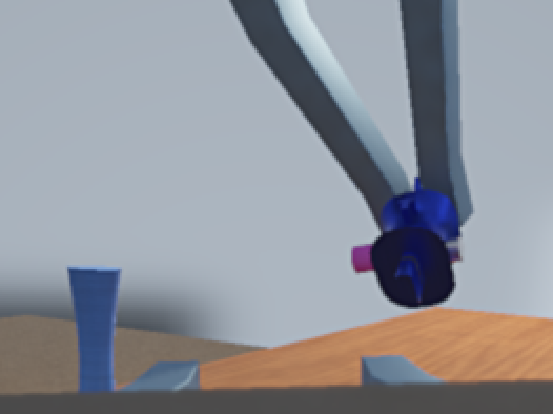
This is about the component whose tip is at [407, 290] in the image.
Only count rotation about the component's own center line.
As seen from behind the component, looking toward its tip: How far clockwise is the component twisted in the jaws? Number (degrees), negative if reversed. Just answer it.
-11
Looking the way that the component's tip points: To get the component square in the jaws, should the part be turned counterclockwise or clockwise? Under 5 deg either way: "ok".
Clockwise
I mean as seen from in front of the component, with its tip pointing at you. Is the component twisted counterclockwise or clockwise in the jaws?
Clockwise
